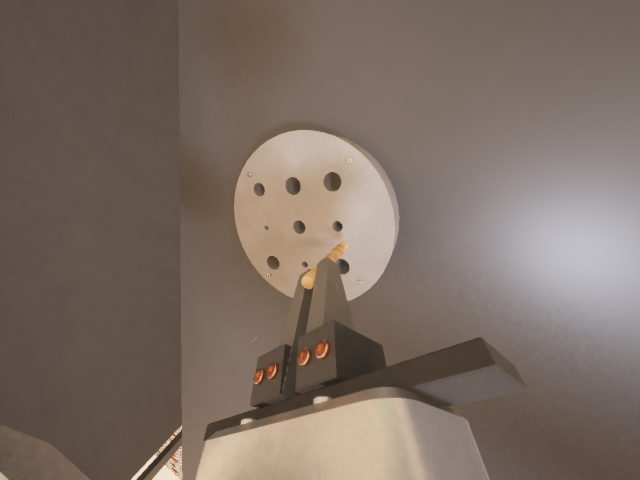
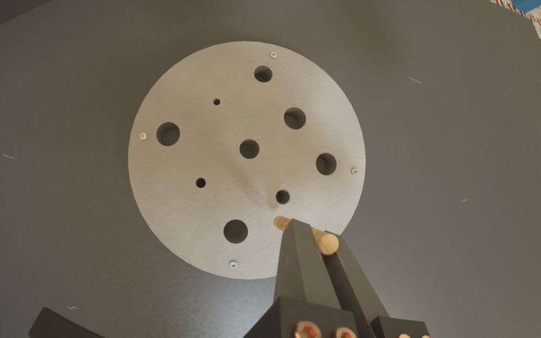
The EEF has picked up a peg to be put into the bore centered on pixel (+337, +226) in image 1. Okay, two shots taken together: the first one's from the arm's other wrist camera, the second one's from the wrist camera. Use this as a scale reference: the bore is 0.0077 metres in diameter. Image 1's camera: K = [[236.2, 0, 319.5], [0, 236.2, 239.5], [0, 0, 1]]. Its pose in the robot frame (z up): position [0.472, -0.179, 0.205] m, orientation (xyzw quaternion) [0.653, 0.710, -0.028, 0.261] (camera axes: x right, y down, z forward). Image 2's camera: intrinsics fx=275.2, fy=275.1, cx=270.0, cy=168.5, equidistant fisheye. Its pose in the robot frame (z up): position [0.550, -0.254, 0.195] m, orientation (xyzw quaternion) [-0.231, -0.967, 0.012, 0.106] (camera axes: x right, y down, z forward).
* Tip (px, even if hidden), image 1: (343, 245)
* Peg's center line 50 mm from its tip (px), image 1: (313, 276)
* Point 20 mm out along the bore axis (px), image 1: (326, 234)
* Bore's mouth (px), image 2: (283, 196)
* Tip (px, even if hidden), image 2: (279, 222)
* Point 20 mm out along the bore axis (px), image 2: (293, 197)
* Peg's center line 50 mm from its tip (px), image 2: (320, 240)
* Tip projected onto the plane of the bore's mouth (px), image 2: (274, 219)
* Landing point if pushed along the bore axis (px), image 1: (348, 240)
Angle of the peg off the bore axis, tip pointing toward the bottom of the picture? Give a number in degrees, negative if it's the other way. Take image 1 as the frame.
+1
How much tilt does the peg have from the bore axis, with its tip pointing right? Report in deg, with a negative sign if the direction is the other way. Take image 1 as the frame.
-2
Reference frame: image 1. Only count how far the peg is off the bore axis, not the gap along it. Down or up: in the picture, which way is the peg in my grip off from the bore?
down
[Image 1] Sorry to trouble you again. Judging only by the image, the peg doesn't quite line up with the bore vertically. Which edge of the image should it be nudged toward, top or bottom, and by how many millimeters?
Top, 9.8 mm
